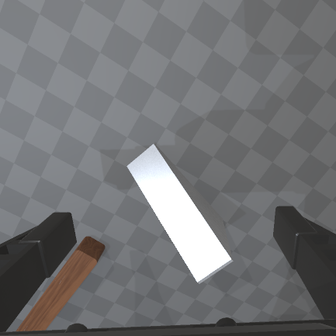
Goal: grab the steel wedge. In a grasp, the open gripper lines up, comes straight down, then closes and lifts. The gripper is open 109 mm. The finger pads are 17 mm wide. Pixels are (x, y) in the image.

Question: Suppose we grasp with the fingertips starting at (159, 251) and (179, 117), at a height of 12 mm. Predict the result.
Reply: It slips out of the fingers as they lift.
